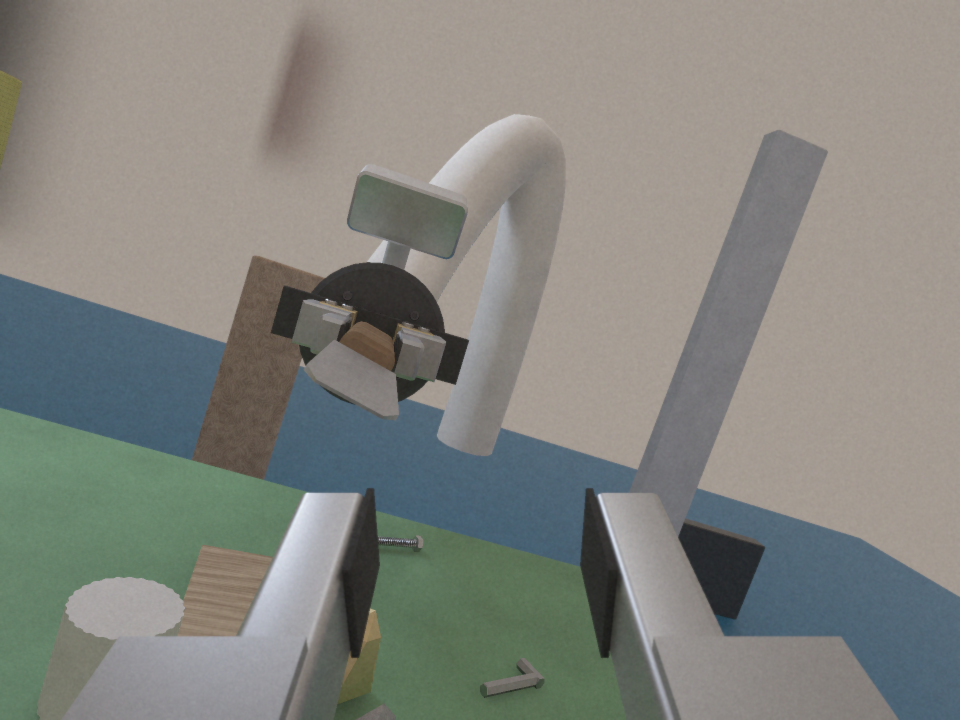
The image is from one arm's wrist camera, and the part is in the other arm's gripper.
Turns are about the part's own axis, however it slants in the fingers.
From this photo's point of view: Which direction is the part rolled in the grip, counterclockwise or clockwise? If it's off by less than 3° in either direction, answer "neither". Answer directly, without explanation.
clockwise
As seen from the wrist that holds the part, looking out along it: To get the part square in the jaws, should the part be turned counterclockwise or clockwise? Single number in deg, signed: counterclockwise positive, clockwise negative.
-14
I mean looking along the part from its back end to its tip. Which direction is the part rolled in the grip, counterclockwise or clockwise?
counterclockwise
